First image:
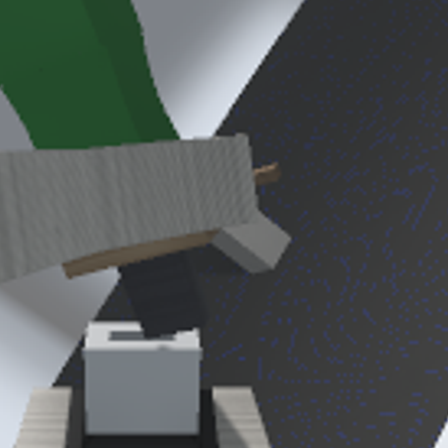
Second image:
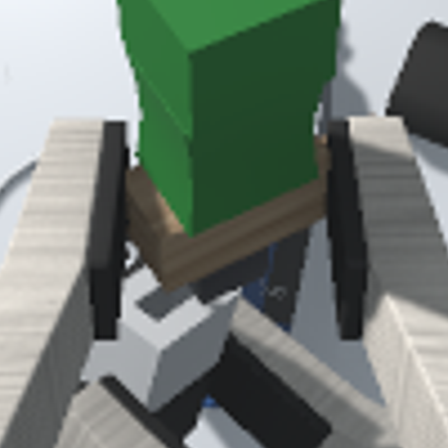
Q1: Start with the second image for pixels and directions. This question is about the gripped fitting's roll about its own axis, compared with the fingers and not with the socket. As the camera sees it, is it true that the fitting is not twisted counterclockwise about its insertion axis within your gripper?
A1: No
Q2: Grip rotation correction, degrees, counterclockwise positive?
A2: -29.3°
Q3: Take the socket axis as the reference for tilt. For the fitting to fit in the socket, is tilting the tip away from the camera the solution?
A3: No
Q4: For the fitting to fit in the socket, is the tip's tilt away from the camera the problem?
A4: Yes
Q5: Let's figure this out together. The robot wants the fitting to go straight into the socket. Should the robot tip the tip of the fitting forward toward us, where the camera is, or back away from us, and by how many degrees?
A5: Forward toward us, 18.2 degrees.
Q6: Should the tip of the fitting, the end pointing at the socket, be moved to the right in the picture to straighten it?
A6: No
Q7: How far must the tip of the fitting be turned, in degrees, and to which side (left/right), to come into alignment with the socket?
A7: 10.0 degrees, left
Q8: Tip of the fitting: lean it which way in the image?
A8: Left
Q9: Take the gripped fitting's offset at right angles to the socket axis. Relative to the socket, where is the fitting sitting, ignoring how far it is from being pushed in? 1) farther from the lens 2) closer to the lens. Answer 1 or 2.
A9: 1
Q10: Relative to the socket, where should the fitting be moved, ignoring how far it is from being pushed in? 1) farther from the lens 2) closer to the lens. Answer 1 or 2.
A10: 2
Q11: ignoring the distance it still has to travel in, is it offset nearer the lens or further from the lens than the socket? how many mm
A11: further from the lens, 3 mm
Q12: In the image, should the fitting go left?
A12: Yes
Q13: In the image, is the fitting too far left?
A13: No
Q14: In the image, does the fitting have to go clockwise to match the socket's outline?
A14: No.
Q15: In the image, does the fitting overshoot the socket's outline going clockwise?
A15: Yes.
